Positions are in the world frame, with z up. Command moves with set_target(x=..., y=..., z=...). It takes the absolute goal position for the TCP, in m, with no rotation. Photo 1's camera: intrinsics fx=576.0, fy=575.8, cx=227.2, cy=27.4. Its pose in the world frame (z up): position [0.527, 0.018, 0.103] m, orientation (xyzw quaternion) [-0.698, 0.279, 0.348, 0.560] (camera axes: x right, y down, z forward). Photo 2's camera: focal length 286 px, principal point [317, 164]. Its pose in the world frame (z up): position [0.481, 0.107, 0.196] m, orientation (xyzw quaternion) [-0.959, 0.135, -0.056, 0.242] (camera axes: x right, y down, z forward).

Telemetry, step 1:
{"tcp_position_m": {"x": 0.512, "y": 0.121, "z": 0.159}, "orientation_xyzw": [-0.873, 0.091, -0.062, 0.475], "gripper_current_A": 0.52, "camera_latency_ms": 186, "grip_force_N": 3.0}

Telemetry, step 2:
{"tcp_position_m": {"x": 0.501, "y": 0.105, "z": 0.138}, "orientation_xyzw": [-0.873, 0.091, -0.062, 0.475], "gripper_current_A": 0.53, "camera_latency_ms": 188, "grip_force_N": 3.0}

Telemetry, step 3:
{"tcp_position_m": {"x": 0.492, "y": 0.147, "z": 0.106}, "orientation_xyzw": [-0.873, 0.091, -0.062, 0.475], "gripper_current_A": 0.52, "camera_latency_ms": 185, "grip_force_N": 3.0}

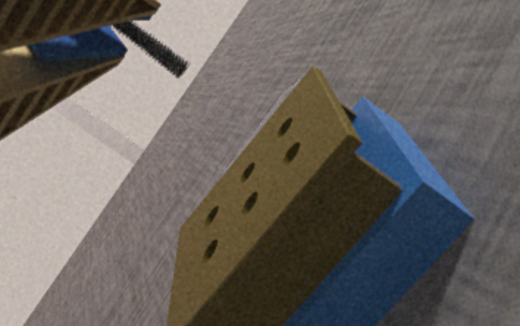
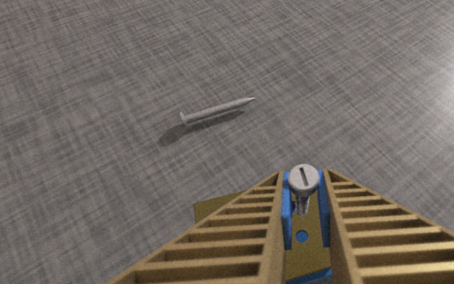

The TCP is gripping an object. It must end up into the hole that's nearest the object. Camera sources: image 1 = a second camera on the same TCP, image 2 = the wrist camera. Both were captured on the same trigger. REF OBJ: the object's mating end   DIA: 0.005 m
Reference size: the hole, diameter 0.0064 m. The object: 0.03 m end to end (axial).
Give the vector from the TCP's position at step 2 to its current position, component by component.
{"x": -0.009, "y": 0.042, "z": -0.032}
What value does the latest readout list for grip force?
3.0 N
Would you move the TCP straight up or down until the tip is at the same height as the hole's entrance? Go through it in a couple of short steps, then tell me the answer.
Now at {"x": 0.492, "y": 0.147, "z": 0.106}
Move by {"x": 0.000, "y": 0.000, "z": -0.032}
x: 0.492 + 0.000 = 0.492
y: 0.147 + 0.000 = 0.147
z: 0.106 - 0.032 = 0.074
So: set_target(x=0.492, y=0.147, z=0.074)
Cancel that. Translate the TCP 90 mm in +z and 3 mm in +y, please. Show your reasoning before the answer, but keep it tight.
Now at {"x": 0.492, "y": 0.147, "z": 0.106}
Move by {"x": 0.000, "y": 0.003, "z": 0.090}
x: 0.492 + 0.000 = 0.492
y: 0.147 + 0.003 = 0.150
z: 0.106 + 0.090 = 0.196
So: set_target(x=0.492, y=0.150, z=0.196)
